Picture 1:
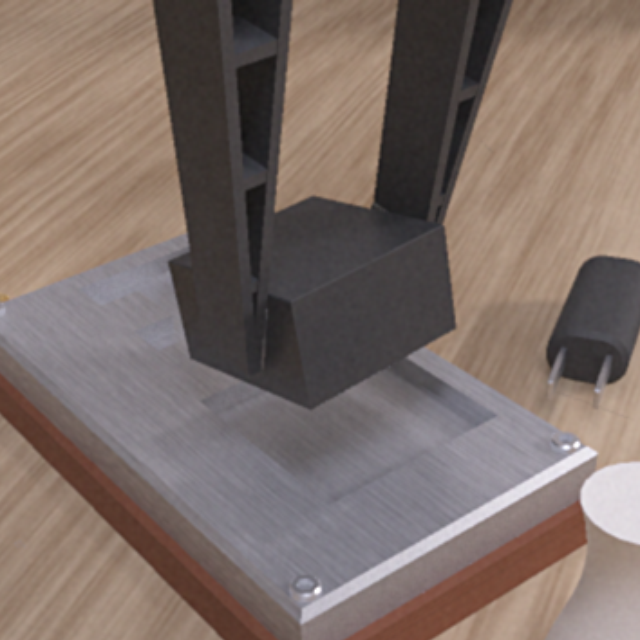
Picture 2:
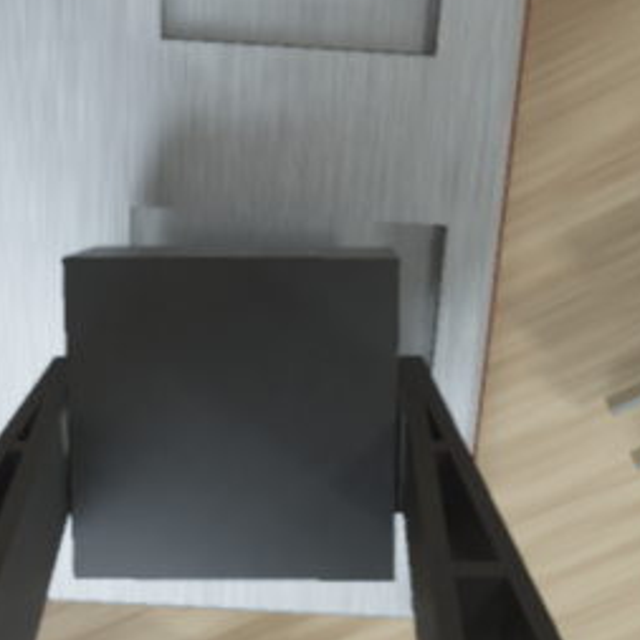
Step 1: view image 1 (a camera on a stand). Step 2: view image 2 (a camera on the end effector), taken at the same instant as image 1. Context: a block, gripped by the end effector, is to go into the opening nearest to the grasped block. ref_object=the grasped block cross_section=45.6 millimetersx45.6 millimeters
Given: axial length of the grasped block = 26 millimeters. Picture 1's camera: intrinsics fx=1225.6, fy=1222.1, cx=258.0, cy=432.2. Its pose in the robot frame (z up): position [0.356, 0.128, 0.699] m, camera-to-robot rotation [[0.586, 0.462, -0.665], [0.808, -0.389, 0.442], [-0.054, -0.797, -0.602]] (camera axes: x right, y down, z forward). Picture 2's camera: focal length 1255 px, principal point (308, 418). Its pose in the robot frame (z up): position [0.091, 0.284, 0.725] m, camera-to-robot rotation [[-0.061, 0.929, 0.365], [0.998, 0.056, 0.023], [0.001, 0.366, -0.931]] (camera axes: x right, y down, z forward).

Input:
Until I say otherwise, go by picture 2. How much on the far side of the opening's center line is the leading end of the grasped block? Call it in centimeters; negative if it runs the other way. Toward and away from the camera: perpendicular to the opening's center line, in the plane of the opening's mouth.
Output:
-0.21

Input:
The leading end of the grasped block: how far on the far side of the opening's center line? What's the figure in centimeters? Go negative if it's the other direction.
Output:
-0.21

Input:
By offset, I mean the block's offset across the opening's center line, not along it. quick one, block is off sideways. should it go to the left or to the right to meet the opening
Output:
to the right

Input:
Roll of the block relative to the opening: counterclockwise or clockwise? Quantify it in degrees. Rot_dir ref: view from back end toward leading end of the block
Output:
Counterclockwise, 3.5 deg

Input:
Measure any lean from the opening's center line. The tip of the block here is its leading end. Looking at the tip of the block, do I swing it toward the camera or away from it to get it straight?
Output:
Toward
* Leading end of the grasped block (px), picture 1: (320, 345)
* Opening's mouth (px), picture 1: (345, 408)
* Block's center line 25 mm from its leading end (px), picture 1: (303, 248)
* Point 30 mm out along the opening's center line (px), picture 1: (344, 305)
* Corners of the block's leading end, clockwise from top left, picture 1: (190, 360), (329, 289), (456, 329), (310, 411)
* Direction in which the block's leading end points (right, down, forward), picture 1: [0.18, 0.85, 0.49]
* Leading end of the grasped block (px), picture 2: (244, 390)
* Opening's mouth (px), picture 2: (280, 365)
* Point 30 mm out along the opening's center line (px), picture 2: (276, 430)
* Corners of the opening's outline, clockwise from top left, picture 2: (129, 206), (447, 225), (418, 510), (126, 495)
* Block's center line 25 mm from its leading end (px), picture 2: (232, 421)
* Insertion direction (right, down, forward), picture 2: [0.00, -0.37, 0.93]
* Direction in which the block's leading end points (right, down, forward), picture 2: [0.02, -0.19, 0.98]
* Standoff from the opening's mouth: 1.99 cm
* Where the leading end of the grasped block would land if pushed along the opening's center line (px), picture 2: (250, 351)
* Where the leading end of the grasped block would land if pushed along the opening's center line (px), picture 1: (322, 412)
